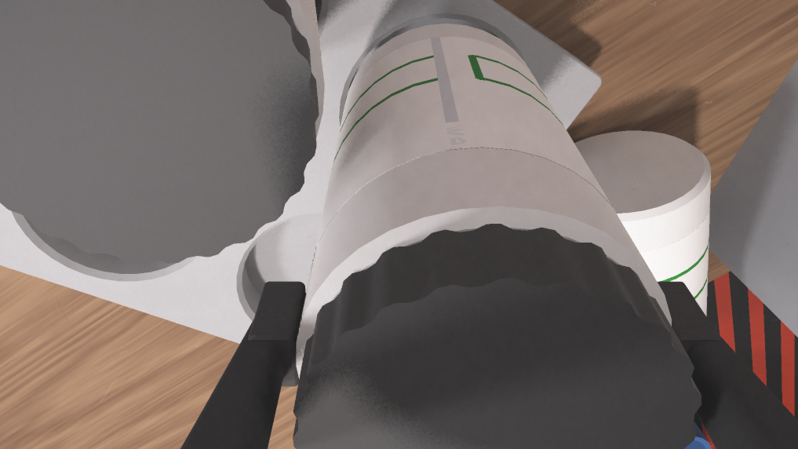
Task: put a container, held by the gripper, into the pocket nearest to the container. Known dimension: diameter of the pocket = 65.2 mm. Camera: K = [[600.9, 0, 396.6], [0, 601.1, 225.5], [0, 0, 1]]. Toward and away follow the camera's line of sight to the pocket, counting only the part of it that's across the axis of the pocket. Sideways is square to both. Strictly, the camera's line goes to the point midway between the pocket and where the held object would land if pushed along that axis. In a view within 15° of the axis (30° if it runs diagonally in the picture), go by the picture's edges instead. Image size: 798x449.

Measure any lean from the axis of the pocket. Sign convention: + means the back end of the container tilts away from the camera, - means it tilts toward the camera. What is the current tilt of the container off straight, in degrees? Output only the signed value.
-4
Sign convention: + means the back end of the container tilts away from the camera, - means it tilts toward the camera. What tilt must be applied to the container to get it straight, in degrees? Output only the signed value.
+4
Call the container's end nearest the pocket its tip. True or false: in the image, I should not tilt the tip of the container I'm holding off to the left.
False
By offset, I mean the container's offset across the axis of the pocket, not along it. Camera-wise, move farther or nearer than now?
Farther
